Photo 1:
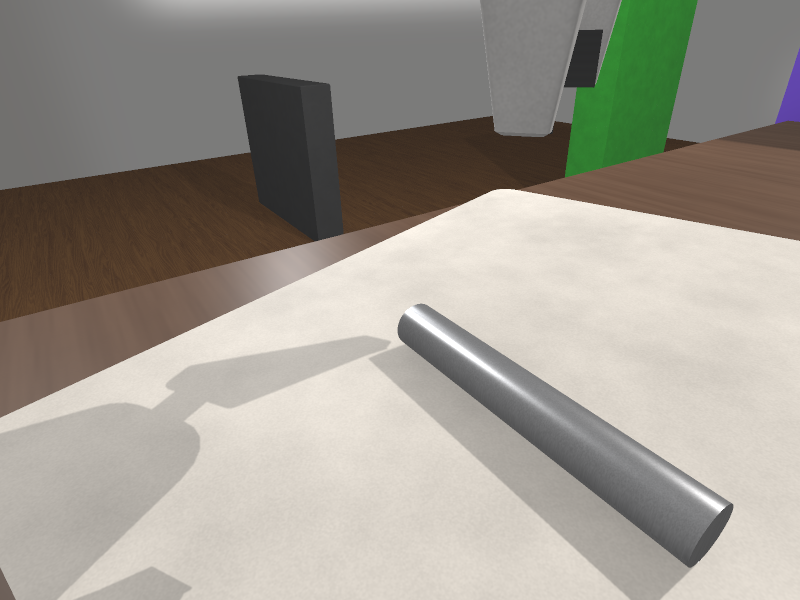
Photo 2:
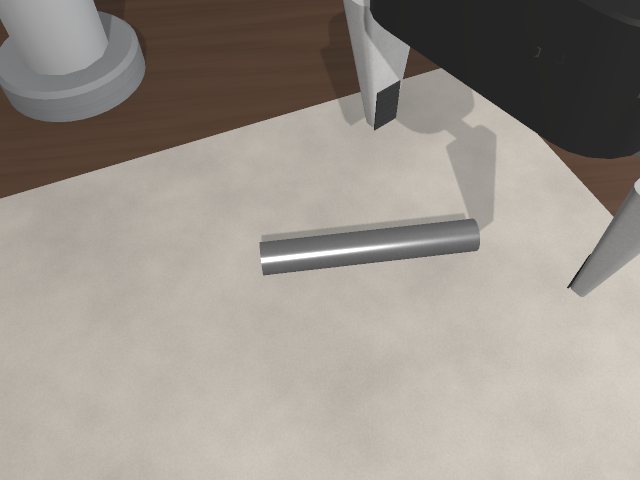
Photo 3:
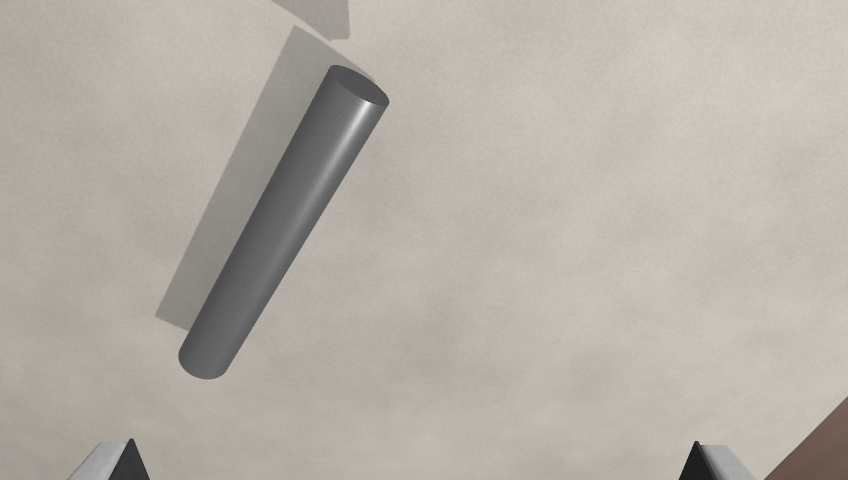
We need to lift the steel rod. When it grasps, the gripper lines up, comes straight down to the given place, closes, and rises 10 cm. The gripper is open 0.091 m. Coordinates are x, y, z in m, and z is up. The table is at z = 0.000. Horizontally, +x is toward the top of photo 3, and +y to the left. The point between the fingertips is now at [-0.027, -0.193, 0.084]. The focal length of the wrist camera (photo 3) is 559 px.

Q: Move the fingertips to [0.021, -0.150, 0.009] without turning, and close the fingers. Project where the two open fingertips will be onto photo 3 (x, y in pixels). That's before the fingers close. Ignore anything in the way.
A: [36, 50] and [424, 55]

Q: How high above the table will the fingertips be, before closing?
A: 0.009 m

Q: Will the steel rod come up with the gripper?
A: No
